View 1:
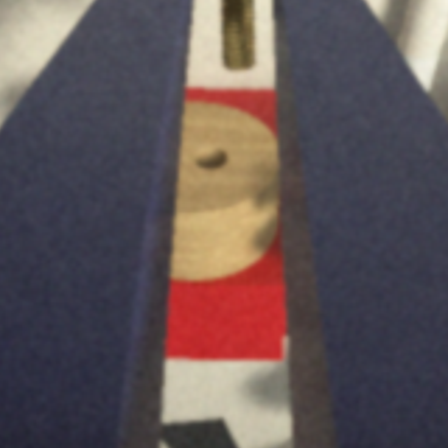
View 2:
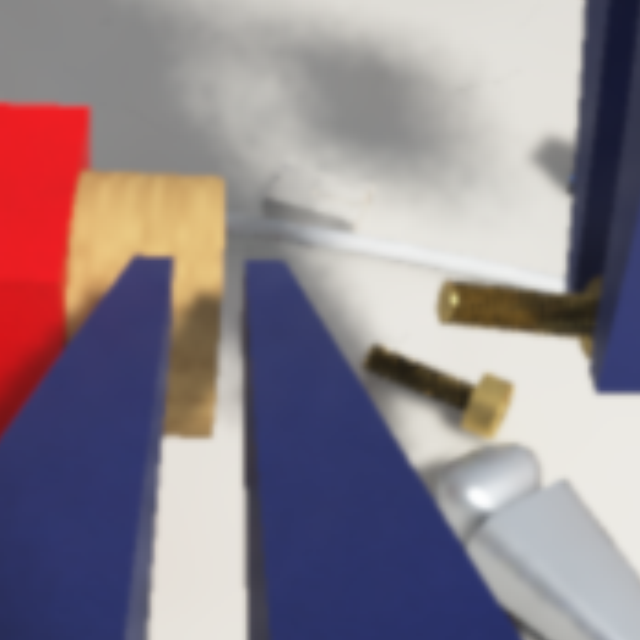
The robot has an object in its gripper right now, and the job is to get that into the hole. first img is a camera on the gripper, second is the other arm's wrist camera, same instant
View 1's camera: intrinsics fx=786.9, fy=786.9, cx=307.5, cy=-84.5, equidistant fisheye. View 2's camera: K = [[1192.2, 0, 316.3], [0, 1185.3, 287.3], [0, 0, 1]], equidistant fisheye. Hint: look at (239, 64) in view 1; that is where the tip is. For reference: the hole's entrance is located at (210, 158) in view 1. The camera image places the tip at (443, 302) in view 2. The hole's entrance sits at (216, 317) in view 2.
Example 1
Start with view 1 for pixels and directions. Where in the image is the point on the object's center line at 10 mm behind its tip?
(237, 10)
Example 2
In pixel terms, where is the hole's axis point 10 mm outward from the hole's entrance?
(210, 118)
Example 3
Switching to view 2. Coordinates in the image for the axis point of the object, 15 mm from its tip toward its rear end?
(551, 314)
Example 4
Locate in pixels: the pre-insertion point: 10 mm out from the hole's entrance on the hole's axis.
(292, 321)
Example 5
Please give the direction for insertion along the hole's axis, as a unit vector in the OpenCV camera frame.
[-0.99, -0.04, -0.12]
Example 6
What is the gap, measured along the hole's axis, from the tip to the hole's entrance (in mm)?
27.9
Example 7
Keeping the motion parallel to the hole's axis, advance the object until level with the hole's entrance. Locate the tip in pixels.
(220, 292)
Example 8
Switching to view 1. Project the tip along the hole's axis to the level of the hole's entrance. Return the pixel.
(237, 187)
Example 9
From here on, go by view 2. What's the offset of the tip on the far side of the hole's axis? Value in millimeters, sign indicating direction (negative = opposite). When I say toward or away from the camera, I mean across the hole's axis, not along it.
-9.7
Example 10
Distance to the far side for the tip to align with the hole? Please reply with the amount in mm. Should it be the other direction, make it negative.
9.7
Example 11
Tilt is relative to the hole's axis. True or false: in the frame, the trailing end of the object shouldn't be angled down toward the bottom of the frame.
True
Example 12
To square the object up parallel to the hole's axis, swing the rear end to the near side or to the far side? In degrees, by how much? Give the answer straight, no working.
6° to the near side
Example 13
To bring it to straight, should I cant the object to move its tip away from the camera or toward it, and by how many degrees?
Tip away from the camera, 6°
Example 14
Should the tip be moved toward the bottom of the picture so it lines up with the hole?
yes
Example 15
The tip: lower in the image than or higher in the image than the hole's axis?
higher
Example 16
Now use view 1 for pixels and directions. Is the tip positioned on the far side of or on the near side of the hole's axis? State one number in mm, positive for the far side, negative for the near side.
-8.8
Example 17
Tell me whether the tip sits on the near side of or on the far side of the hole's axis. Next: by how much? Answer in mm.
8.8 mm to the near side
